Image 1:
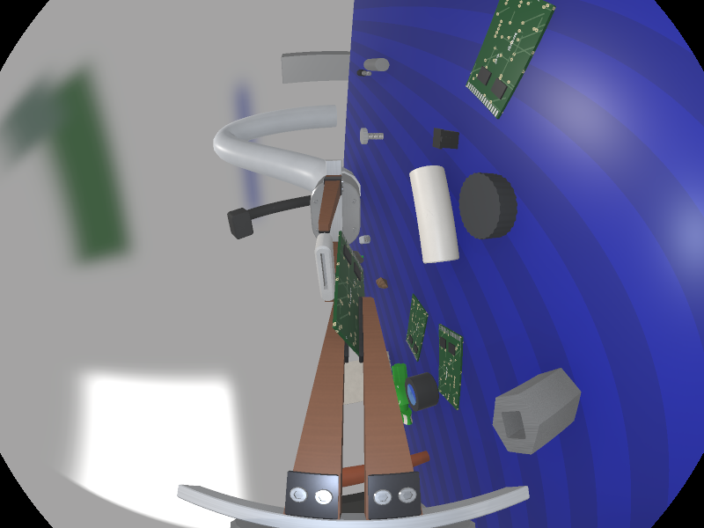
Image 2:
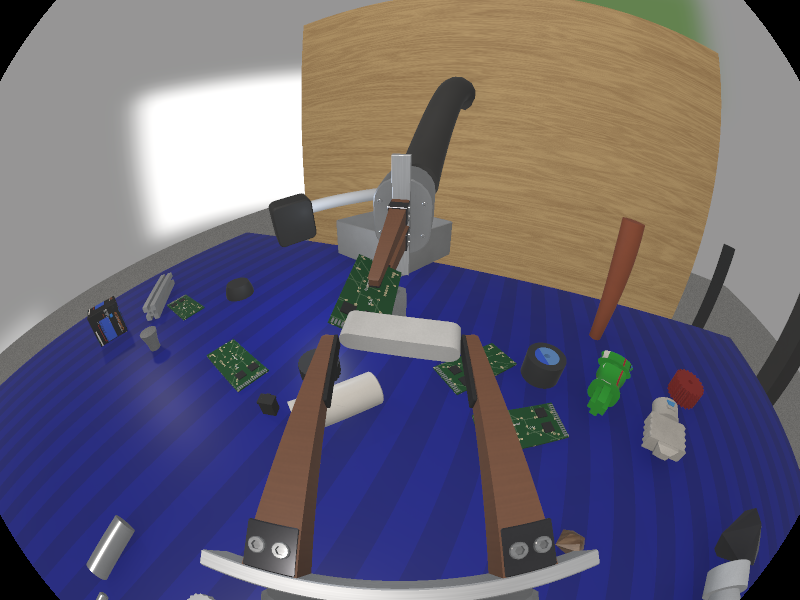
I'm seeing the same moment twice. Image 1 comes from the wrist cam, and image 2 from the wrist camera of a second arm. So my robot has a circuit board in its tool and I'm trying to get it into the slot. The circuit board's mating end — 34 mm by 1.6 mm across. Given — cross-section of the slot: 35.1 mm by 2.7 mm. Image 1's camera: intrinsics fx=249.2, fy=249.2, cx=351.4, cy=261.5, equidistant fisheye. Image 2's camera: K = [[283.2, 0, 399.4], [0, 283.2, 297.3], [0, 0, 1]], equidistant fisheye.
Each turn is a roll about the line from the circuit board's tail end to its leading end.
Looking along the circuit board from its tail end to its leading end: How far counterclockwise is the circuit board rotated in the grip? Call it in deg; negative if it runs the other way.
23.7

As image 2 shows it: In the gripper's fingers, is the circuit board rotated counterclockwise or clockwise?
clockwise

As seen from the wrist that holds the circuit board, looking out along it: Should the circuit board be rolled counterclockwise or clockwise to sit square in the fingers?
clockwise

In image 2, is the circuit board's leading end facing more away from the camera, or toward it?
toward

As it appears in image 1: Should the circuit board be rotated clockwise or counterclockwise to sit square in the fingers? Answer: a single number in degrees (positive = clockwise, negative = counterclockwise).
23.7
